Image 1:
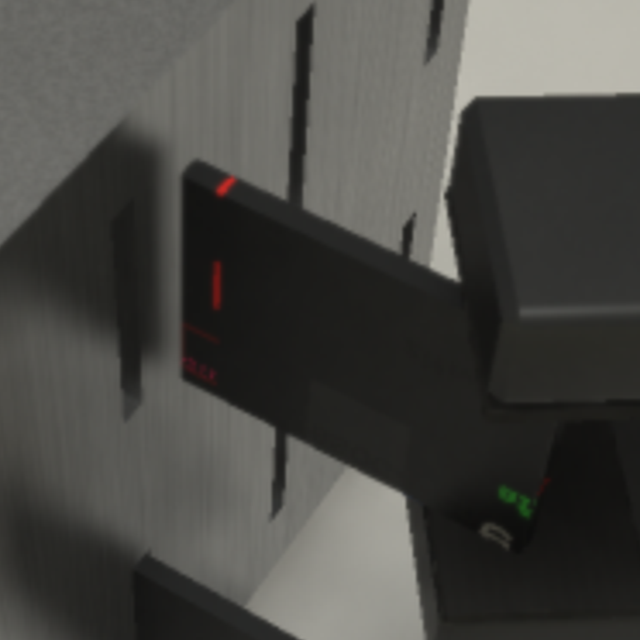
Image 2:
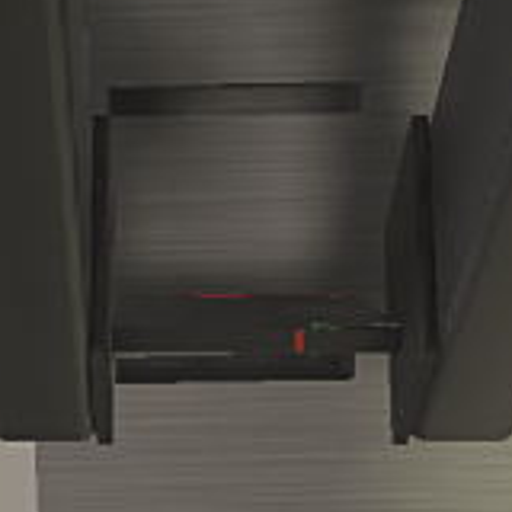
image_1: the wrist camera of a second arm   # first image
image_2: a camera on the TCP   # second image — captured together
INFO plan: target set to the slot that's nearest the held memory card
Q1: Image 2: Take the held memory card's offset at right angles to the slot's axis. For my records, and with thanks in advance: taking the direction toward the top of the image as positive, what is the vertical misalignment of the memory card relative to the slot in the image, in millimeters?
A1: +6.4 mm

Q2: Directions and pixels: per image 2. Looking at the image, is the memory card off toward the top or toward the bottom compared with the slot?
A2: It's off toward the top of the image.

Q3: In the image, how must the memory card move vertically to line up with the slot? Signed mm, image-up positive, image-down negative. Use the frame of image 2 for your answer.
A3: -6.4 mm
